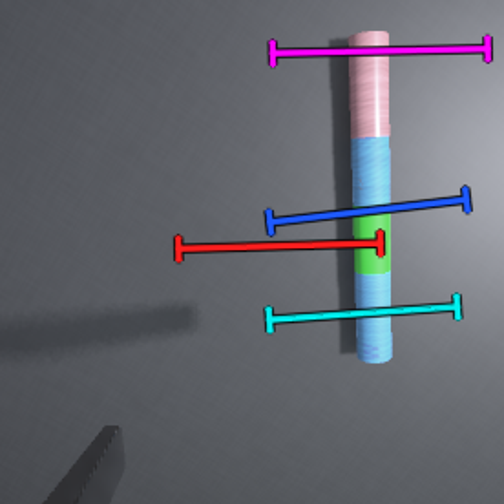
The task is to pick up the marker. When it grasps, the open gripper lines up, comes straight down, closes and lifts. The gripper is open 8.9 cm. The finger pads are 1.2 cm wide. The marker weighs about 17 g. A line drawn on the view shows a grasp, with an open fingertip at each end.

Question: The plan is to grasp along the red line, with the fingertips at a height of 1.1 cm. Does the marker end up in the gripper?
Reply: No
